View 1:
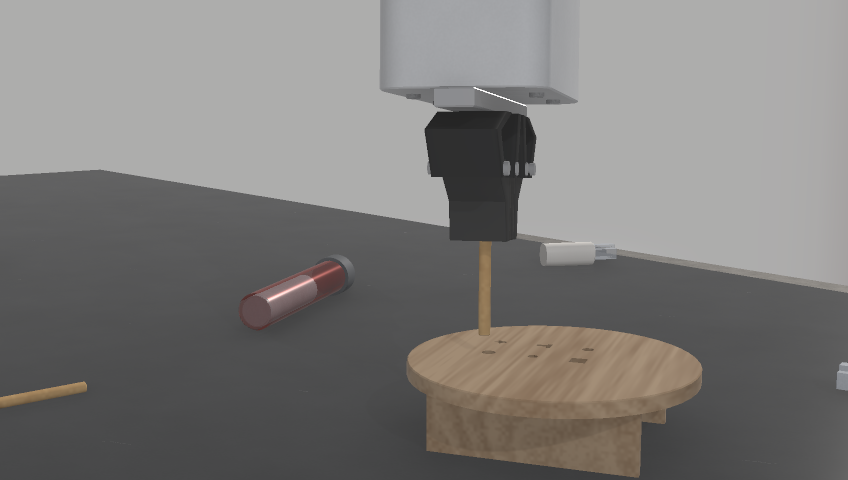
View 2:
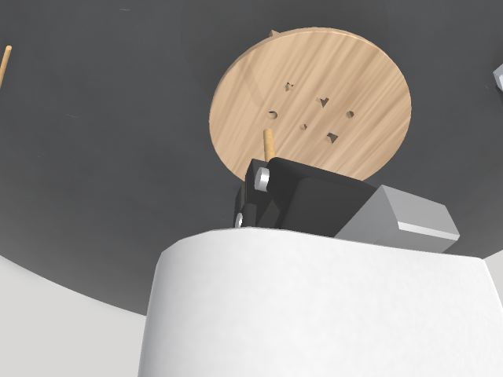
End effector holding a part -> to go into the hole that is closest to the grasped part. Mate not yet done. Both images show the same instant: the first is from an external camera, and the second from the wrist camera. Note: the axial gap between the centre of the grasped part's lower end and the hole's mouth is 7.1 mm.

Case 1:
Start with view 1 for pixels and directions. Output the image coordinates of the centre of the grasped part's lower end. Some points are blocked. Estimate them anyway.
[484, 335]

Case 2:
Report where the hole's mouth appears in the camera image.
[488, 352]

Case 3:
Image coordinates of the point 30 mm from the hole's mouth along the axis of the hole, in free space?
[489, 267]

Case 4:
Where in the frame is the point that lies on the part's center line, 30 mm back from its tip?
[485, 248]

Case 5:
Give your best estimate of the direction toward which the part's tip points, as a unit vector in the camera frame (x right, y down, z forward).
[-0.01, 1.00, 0.05]

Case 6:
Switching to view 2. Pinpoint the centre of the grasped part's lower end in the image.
[267, 132]

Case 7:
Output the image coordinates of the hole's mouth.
[272, 115]

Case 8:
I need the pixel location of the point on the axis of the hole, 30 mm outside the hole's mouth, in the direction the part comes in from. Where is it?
[275, 164]

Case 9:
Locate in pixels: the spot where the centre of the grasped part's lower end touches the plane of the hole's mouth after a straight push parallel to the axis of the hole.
[267, 122]

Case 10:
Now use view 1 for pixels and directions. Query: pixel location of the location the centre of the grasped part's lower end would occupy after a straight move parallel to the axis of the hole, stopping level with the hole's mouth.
[484, 355]

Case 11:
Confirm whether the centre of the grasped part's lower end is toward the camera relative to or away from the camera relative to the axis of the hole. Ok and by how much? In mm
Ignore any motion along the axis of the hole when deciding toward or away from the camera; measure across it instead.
Toward, 4 mm

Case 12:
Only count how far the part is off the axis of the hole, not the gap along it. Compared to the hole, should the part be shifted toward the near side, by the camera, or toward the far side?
Toward the far side, 4 mm.

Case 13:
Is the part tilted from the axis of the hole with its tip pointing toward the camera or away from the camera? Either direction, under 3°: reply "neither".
Toward

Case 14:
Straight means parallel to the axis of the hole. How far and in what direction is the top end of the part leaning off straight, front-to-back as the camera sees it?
6° away from the camera

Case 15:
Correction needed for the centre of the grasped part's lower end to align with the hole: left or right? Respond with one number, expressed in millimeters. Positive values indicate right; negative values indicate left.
2

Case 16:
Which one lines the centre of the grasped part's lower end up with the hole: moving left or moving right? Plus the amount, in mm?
Right, 2 mm

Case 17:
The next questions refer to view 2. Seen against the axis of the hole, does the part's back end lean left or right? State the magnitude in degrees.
Right, 1°
